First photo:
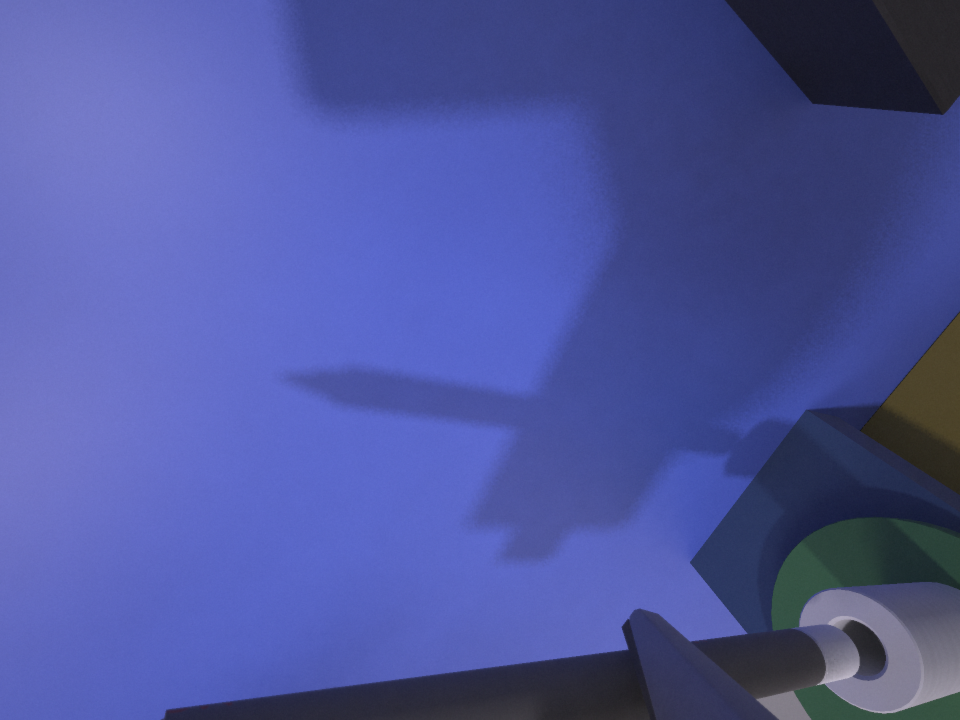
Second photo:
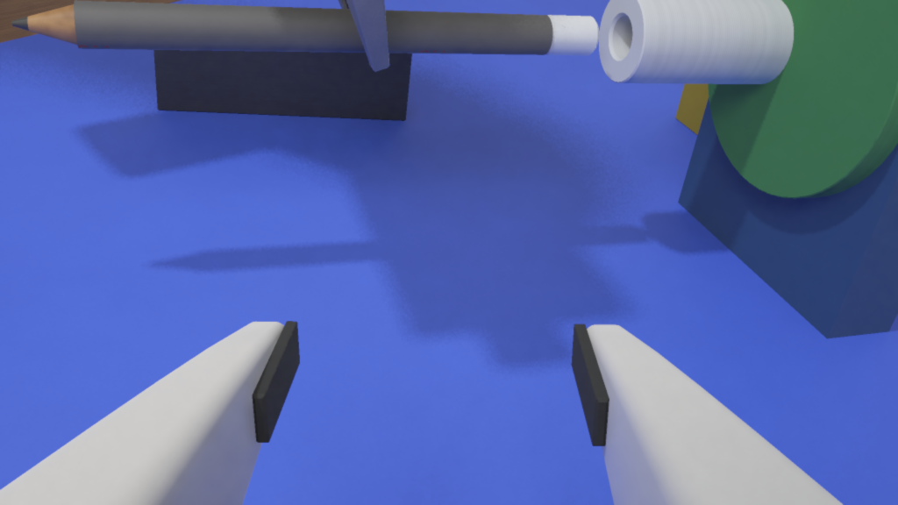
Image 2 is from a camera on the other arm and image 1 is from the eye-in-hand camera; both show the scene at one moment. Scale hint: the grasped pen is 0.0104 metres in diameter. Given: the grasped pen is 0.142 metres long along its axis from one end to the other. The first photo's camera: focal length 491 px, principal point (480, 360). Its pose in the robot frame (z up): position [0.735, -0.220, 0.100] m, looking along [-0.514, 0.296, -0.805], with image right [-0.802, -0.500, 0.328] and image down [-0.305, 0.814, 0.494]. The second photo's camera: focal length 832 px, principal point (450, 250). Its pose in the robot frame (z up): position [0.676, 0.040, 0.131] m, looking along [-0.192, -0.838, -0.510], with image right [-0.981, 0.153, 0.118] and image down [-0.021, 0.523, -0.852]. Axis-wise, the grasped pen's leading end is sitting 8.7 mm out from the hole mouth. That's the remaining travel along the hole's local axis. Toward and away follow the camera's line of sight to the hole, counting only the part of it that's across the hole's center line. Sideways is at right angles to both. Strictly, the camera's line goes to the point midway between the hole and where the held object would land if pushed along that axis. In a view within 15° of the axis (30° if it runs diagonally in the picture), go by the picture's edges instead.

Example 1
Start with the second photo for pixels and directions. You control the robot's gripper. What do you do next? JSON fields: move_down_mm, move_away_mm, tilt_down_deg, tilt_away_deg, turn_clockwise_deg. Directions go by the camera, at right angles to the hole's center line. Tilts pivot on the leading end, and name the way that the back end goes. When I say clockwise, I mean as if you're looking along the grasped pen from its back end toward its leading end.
{"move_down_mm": 0.0, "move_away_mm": -0.2, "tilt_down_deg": 0, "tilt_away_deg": 0, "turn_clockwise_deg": 0}
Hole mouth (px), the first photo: (854, 647)
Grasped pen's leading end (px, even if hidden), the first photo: (835, 650)
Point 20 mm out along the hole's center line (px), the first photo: (806, 656)
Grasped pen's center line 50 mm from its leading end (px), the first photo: (682, 677)
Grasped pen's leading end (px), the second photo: (591, 36)
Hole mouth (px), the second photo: (620, 37)
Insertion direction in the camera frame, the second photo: [0.95, -0.06, 0.32]
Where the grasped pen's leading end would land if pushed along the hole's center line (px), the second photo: (619, 36)
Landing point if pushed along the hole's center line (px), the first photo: (855, 646)
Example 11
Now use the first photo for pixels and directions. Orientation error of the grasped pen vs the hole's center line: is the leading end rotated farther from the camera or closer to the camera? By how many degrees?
0°
